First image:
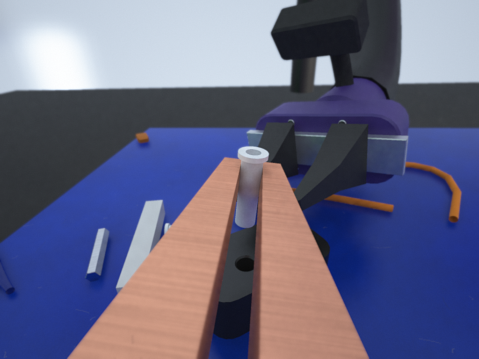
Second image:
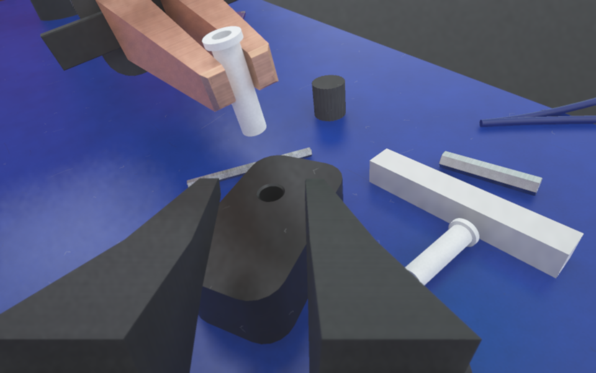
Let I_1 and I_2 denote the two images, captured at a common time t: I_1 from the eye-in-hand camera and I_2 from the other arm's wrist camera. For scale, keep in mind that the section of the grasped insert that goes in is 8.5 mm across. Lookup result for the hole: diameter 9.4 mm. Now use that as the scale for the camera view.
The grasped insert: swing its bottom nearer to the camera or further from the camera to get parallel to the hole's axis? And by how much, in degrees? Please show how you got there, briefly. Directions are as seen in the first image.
If it were straight, the grasped insert would be seen about 54° from end-on
It's seen about 53° from end-on
Its top leans 54 - 53 = 1° nearer to the camera, so its bottom points further from the camera
Final answer: 1° nearer
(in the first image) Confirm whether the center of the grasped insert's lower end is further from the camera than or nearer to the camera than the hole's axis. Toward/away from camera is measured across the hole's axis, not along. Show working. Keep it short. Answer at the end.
The first image: bottom at [244, 221], hole at [245, 263]
The second image: bottom at [254, 128], hole at [270, 192]
Let g be the gap along the axis, d the offset away from the first image's camera, and s the offset to the right in the first image
s ≈ 0.0 mm
In the first image it looks 17.1 mm out along the axis: 0.71 g + 0.7 d = 17.1
In the second image it looks 22.3 mm out along the axis: 0.77 g - 0.58 d - 0.27 s = 22.3
Solving: g = 26.8 mm, d = -2.8 mm
Final answer: Nearer
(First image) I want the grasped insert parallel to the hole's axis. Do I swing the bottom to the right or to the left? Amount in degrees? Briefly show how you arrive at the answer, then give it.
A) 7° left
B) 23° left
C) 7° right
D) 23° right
Bottom at [244, 221]
30 mm back along its center line: [252, 157]
If it were straight, that would be at [243, 157]
The difference has a component of 9.3 px to the right
At about 2.65 px/mm, that's 9.3 / 2.65 = 3.5 mm
Its top leans asin(3.5 / 30) = 7° that way, so its bottom points to the left
Final answer: C
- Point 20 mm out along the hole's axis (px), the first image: [245, 230]
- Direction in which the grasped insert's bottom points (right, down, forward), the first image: [-0.08, 0.88, 0.48]
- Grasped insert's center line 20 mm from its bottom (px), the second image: [235, 75]
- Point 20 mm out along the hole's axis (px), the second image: [262, 148]
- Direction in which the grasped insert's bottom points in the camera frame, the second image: [0.21, 0.71, 0.67]
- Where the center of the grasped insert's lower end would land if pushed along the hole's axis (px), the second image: [267, 188]
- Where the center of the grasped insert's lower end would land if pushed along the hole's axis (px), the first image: [246, 267]
